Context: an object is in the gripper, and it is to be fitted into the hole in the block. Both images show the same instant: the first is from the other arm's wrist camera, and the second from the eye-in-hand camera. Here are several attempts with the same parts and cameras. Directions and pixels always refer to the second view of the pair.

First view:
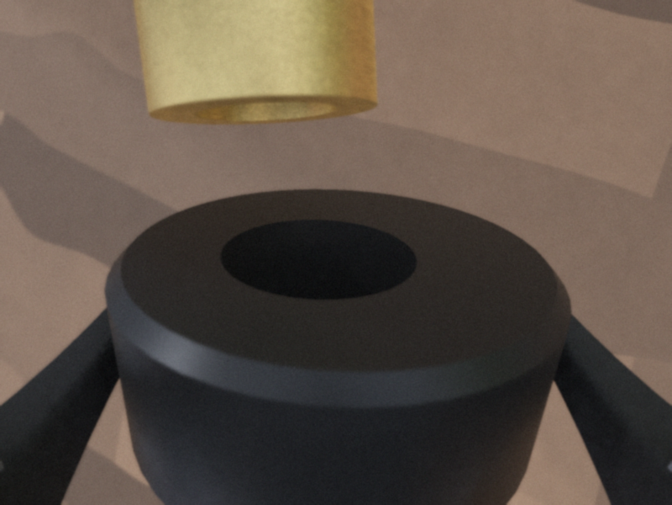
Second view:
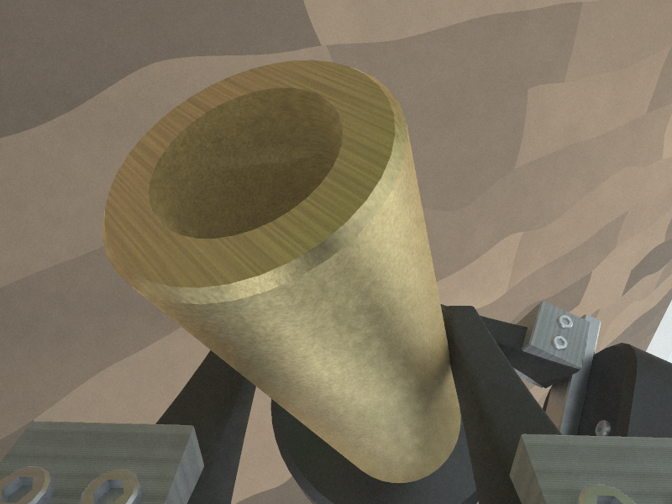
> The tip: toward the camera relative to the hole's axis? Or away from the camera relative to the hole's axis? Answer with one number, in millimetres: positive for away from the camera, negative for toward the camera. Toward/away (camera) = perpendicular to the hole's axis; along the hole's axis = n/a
-8
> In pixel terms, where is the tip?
(396, 413)
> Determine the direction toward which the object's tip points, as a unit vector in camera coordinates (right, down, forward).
[0.27, 0.56, 0.78]

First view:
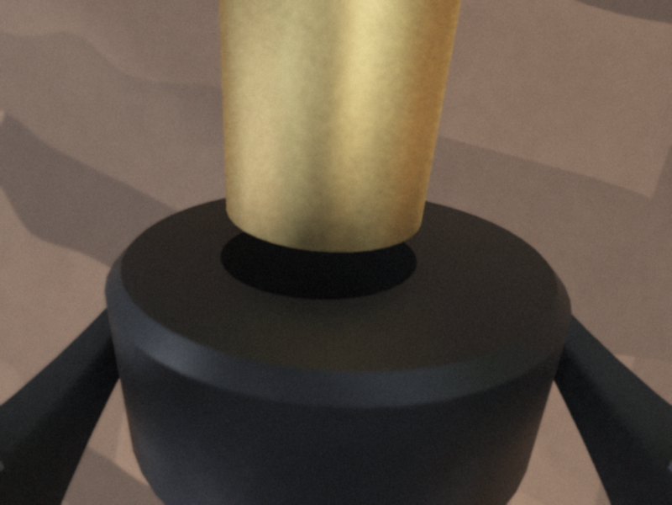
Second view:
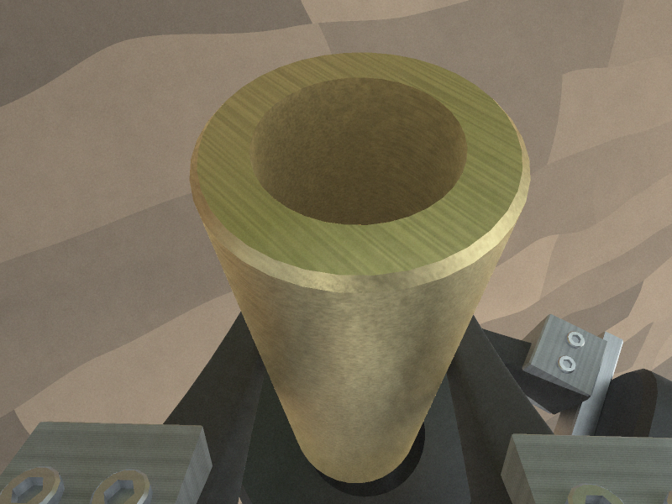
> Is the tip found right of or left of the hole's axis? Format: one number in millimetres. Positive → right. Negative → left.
-2
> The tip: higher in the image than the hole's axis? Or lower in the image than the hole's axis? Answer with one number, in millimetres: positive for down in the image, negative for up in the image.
-2
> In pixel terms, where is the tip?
(354, 414)
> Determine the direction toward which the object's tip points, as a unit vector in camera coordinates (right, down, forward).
[0.03, 0.58, 0.81]

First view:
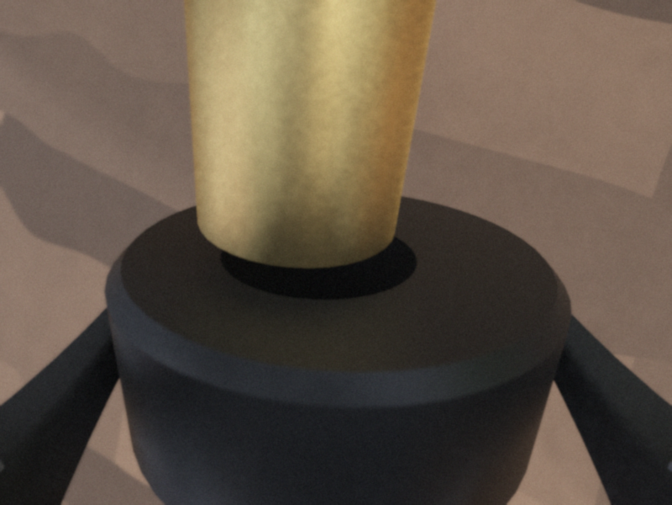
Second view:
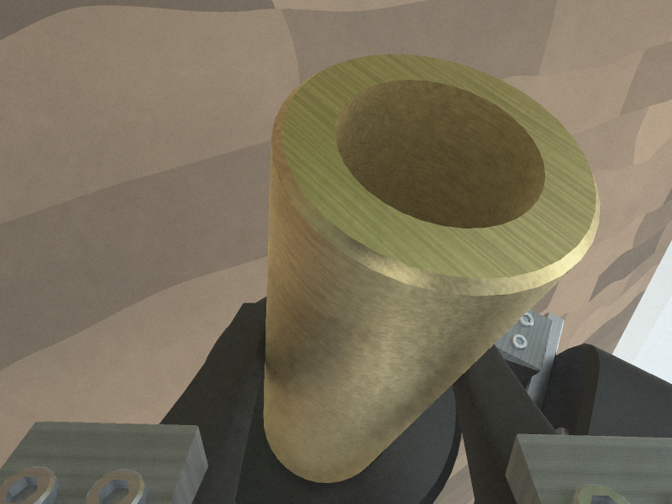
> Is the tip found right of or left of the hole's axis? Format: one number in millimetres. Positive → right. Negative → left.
-3
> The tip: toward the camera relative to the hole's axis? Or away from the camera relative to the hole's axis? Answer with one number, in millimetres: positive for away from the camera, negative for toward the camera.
-3
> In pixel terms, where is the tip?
(325, 414)
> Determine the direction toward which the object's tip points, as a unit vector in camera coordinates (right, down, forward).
[-0.14, 0.58, 0.81]
